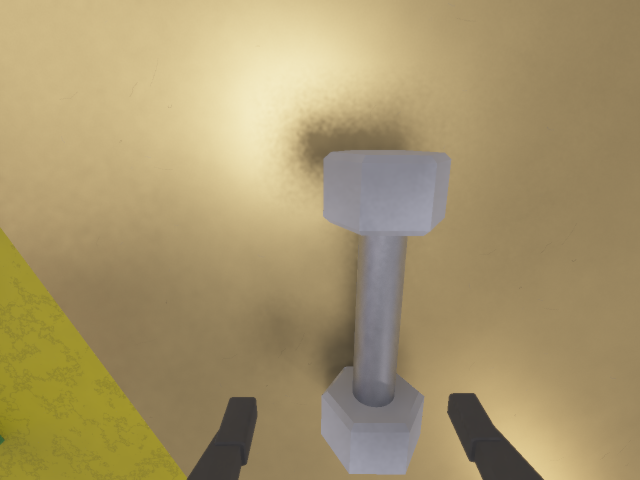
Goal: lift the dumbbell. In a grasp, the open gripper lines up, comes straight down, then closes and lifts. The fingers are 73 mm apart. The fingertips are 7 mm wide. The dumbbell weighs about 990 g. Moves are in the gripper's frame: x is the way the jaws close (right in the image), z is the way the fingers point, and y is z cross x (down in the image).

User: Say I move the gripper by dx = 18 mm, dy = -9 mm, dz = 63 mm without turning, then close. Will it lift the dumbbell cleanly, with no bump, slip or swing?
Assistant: Yes.
